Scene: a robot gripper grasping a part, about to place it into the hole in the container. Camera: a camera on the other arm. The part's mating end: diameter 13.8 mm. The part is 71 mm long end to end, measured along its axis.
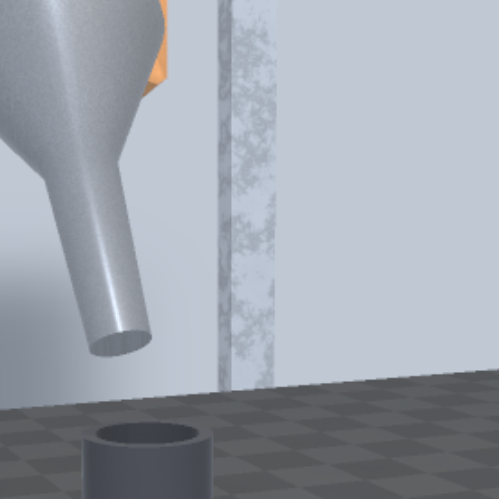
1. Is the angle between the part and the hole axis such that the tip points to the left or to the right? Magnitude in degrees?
Right, 12°

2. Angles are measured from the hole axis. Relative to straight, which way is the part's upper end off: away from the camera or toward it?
Its upper end is off away from the camera.

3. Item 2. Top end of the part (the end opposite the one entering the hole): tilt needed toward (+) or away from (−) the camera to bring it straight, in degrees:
29°

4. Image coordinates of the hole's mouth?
(146, 432)

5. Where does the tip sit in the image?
(120, 343)

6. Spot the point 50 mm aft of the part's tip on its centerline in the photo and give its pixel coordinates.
(64, 99)

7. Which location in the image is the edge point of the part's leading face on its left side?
(89, 350)

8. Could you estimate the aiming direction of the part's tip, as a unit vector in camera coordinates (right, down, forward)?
[0.19, 0.92, -0.33]

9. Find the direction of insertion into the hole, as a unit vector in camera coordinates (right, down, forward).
[0.02, 0.98, 0.18]

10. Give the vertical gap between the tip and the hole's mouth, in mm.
16.3 mm

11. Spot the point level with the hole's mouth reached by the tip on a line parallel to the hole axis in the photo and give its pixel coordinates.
(122, 436)
